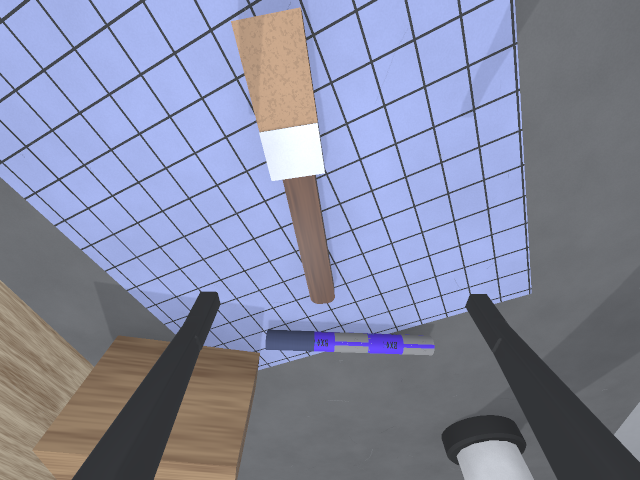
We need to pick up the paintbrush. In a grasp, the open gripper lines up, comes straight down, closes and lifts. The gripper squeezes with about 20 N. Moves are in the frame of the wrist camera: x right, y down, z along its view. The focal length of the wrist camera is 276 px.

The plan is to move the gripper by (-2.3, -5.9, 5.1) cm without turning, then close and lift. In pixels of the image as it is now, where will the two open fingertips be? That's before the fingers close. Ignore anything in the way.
(211, 179) and (381, 180)

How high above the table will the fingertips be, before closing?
0.4 cm

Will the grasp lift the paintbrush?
Yes
